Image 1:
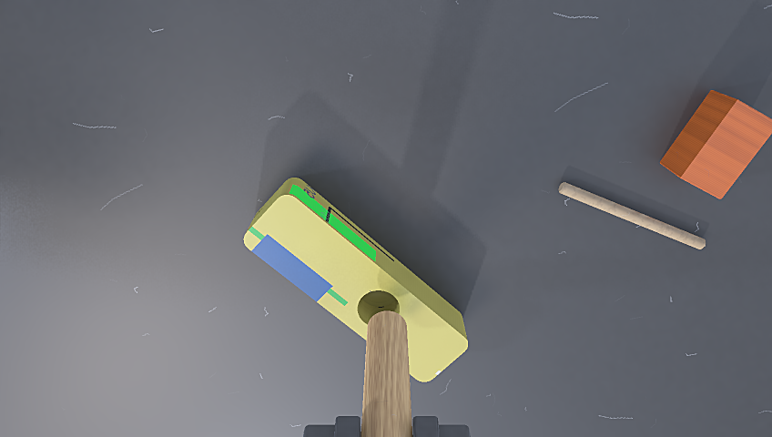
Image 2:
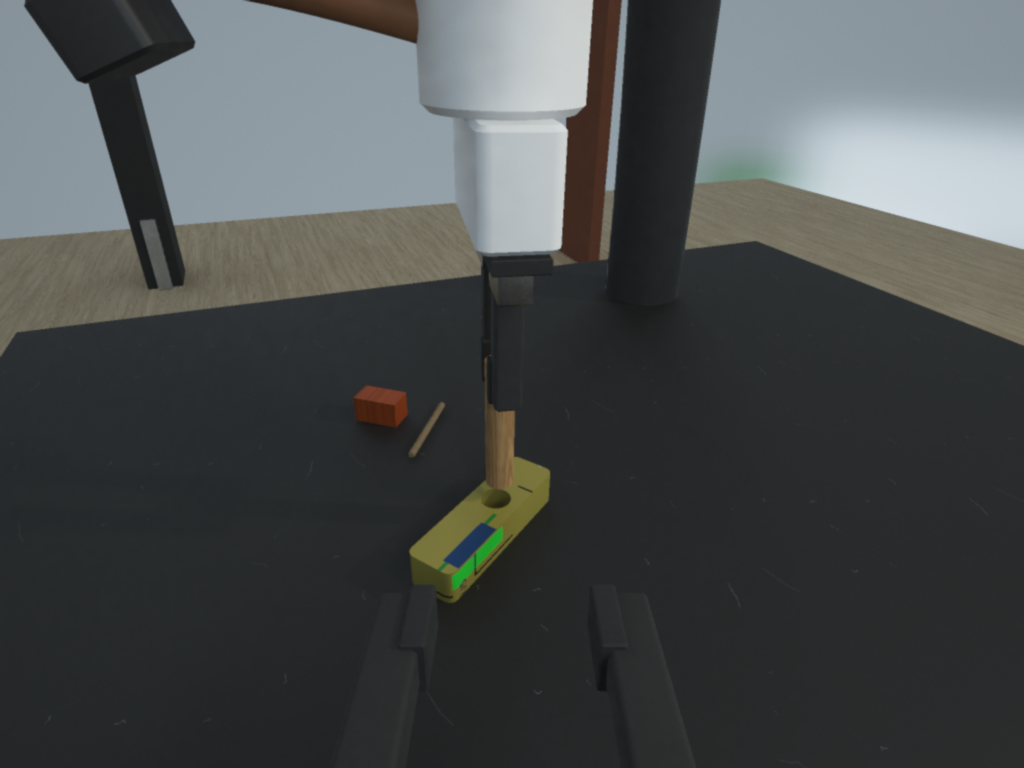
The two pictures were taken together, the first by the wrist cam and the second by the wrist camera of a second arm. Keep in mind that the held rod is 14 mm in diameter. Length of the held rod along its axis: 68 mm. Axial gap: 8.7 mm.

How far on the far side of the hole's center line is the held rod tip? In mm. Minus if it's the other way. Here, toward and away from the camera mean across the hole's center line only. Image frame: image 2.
3.5

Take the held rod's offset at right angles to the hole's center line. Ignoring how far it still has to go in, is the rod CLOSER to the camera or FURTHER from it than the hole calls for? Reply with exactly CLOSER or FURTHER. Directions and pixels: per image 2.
FURTHER

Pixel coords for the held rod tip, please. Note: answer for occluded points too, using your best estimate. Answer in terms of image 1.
x=387, y=328

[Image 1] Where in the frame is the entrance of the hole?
x=378, y=309

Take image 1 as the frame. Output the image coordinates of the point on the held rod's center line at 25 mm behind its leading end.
x=387, y=371

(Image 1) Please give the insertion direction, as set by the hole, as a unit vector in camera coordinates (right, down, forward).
[0.00, -0.38, 0.92]

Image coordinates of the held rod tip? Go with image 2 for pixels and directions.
x=499, y=480

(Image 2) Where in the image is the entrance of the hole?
x=495, y=498

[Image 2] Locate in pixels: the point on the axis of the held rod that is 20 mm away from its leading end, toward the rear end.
x=499, y=448

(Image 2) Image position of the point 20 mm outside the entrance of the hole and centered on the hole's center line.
x=495, y=466

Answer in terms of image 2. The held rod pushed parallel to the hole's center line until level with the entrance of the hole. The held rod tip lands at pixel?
x=499, y=494

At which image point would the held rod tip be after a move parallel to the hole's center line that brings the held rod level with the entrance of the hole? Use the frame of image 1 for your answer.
x=387, y=314
